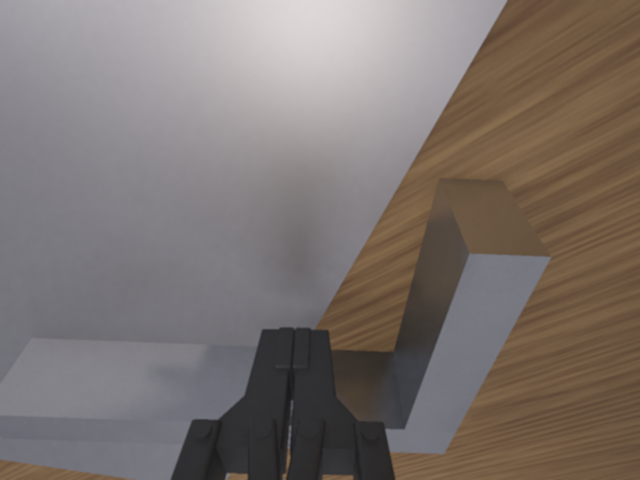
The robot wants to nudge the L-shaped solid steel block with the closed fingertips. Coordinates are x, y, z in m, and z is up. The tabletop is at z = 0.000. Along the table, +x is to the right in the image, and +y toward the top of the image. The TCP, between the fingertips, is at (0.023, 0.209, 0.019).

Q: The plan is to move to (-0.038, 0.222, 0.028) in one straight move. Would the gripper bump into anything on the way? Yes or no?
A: No

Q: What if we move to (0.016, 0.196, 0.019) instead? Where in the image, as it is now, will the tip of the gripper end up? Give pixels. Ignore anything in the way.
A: (275, 368)
